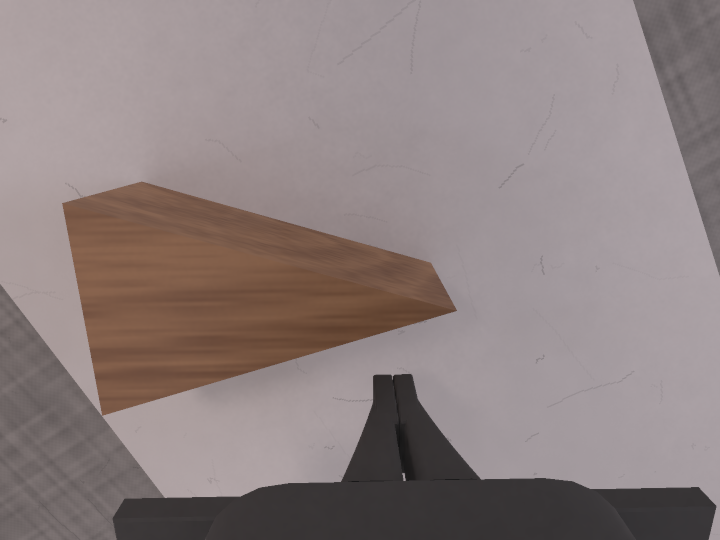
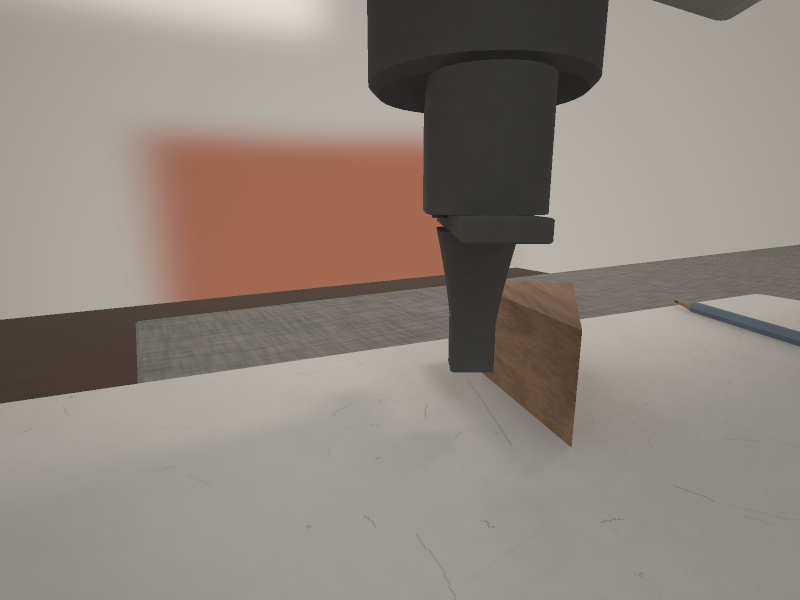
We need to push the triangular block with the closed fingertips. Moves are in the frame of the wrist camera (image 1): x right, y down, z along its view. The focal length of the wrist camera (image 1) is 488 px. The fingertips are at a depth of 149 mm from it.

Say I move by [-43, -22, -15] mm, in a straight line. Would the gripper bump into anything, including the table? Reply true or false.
true

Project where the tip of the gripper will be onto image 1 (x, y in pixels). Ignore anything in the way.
[241, 331]
